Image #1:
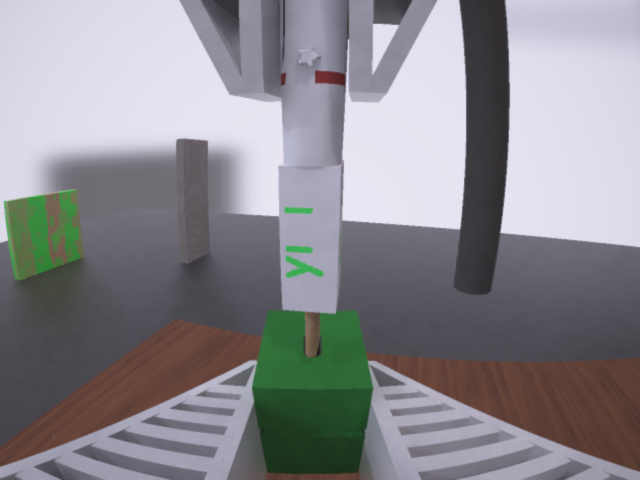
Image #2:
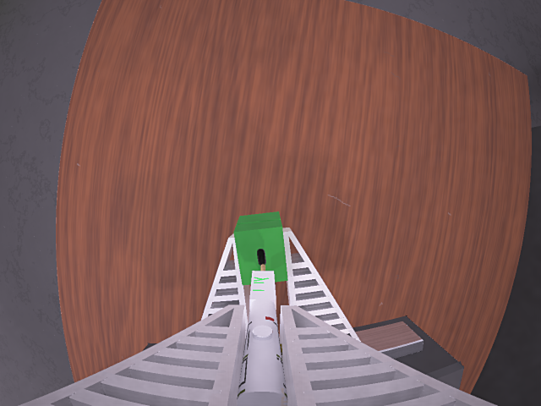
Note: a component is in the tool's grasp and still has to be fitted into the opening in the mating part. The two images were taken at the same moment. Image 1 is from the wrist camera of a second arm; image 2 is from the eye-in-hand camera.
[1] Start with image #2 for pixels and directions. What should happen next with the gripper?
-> Turn the component 7 degrees counterclockwise, as seen from its back end. Shift the component 0.001 m left and 0.004 m toward the camera. Then guide it straight in.
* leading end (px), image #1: (312,346)
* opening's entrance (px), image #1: (312,344)
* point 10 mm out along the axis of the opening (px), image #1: (312,285)
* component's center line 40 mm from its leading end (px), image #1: (315,20)
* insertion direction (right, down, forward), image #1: [-0.01, 0.94, 0.34]
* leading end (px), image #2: (263,270)
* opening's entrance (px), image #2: (261,257)
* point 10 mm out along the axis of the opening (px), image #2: (261,269)
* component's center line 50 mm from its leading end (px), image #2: (262,392)
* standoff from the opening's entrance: 0.003 m
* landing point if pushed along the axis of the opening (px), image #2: (263,267)
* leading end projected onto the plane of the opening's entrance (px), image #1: (312,360)
